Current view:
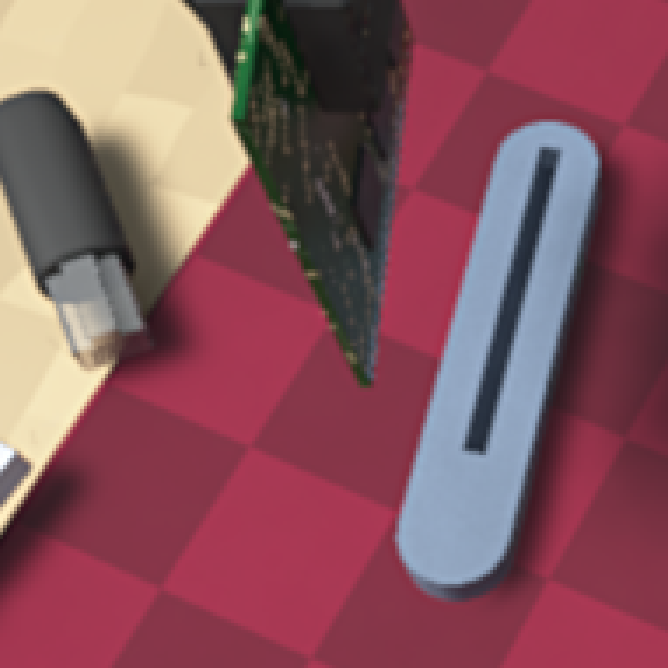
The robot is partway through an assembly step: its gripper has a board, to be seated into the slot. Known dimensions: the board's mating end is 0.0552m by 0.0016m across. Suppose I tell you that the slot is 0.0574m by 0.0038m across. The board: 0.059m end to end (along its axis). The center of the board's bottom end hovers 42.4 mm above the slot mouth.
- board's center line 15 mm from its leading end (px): [364, 143]

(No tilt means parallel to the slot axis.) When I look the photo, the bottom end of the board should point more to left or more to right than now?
left

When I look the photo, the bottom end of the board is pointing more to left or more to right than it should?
right
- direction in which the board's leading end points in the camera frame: [0.03, 0.36, 0.93]

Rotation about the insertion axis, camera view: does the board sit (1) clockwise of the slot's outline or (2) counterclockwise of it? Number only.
2

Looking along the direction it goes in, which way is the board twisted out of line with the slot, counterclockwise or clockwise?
It's twisted 8° counterclockwise out of line.
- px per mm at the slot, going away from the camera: 5.4
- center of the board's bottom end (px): [388, 208]
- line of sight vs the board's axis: 35°

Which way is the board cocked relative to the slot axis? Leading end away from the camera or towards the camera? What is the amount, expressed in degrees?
0°
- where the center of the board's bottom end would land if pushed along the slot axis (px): [436, 358]

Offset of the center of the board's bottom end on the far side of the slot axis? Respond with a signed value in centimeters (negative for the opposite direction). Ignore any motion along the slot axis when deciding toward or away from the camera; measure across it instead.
-0.80
